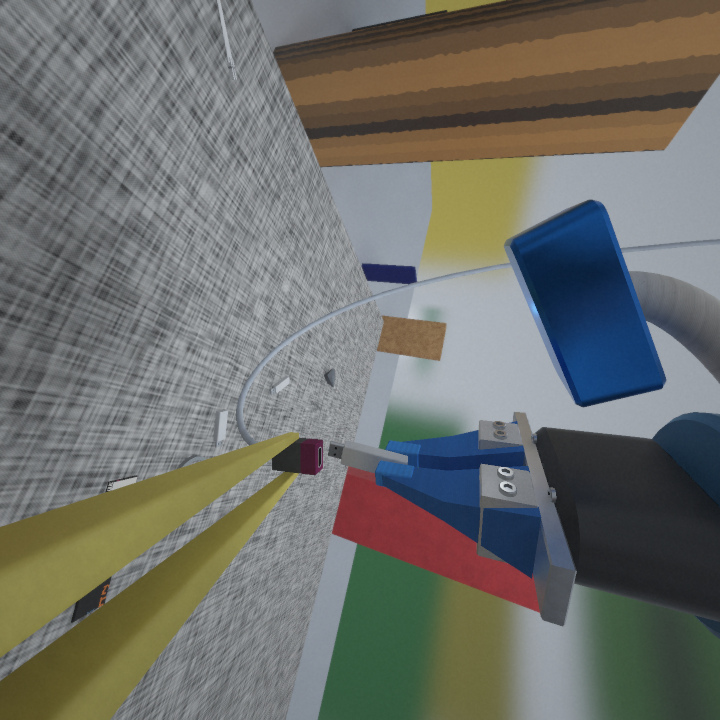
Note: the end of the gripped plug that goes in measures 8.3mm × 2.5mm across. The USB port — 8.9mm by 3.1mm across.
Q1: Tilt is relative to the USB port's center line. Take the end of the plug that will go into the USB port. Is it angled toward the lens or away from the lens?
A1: Toward the lens

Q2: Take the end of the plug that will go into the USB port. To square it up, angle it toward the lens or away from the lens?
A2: Away from the lens

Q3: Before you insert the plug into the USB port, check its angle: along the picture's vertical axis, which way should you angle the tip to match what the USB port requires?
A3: Down

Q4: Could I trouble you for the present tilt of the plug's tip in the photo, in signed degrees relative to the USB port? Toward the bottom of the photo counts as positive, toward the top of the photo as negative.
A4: -8.9°

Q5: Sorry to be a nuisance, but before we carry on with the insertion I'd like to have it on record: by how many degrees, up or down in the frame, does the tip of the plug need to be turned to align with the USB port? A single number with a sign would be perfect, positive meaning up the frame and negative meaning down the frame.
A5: -8.9°

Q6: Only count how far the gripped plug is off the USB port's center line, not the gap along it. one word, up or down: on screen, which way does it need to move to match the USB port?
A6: down
